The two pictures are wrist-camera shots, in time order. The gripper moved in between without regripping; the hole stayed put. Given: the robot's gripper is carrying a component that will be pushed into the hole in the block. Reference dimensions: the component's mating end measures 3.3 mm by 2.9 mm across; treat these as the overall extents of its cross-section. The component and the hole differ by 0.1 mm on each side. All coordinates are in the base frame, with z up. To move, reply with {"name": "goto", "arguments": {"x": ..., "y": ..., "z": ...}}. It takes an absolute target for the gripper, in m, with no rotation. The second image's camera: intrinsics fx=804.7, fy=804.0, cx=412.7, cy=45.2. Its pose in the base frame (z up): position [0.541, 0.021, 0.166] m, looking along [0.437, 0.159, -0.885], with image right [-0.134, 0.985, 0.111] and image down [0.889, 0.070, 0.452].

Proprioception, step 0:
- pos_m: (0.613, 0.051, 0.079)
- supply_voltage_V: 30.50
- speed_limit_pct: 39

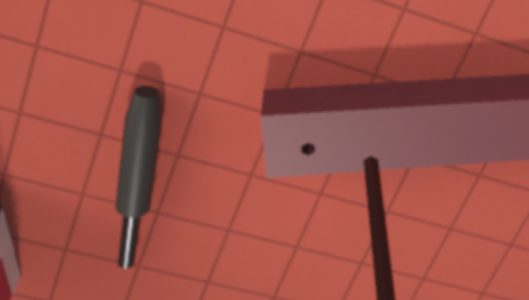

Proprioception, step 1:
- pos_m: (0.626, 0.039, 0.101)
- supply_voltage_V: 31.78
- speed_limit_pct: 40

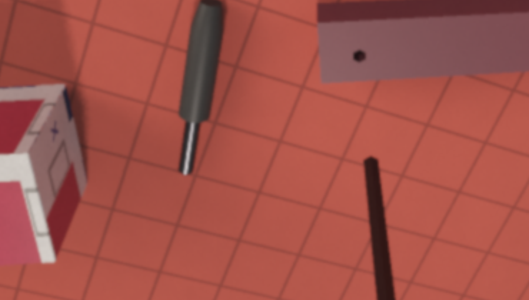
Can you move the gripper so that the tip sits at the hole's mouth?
{"name": "goto", "arguments": {"x": 0.626, "y": 0.039, "z": 0.057}}
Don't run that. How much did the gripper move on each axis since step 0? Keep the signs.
(0.013, -0.012, 0.022)
